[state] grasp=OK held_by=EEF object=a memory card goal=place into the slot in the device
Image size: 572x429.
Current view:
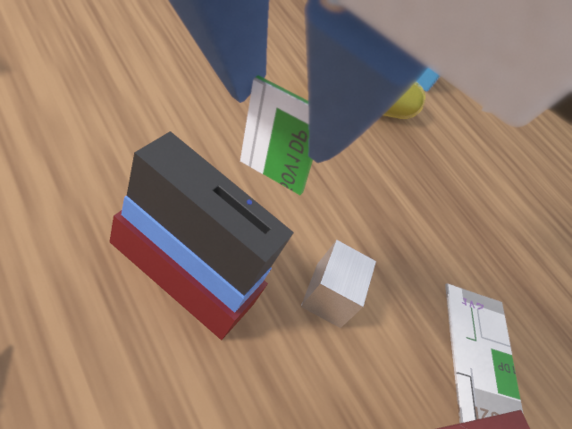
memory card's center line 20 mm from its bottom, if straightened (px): [293, 134]
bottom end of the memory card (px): [271, 176]
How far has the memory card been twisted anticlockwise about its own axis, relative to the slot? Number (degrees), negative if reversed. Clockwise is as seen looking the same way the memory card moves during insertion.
1
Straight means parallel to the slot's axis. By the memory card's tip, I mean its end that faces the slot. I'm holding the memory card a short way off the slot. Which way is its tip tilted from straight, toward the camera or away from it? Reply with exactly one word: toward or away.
toward
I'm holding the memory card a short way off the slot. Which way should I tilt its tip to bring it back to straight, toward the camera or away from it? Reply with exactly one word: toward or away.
away
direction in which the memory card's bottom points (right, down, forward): [-0.19, 0.69, 0.70]
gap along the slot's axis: 22.4 mm
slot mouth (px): [241, 209]
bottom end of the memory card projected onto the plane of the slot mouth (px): [250, 215]
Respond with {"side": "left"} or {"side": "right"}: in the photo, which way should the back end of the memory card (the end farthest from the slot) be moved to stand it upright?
{"side": "right"}
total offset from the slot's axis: 4.2 mm
